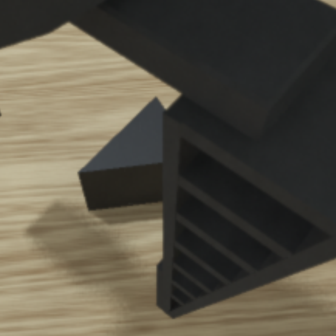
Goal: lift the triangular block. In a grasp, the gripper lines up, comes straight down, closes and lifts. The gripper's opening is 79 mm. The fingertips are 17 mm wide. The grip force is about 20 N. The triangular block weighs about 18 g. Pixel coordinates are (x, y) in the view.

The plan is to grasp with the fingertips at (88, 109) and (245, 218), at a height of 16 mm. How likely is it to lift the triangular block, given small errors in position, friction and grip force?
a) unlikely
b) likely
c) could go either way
b
